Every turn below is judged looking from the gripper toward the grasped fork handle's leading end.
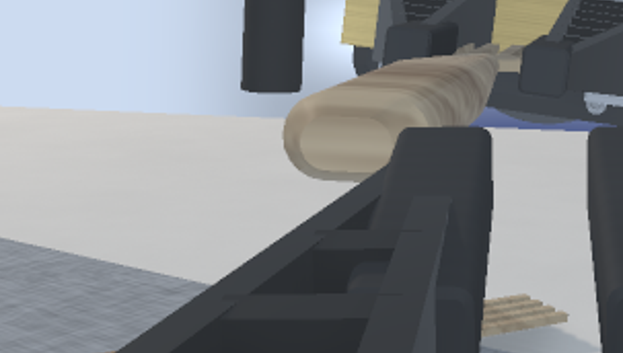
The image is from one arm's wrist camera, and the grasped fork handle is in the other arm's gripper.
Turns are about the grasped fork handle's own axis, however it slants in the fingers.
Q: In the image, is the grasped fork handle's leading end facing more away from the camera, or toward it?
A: toward
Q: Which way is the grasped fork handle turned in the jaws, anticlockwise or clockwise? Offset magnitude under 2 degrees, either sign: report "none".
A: clockwise
